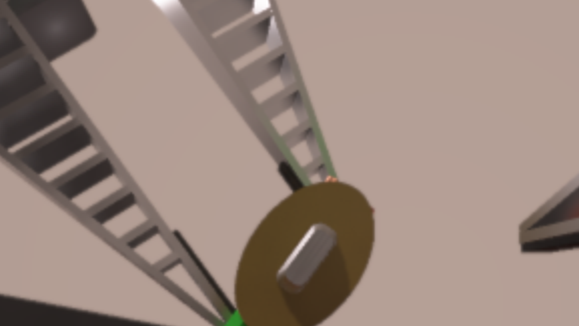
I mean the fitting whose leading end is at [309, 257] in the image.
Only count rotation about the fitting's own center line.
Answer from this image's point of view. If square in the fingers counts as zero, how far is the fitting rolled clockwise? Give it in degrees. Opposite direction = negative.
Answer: -19
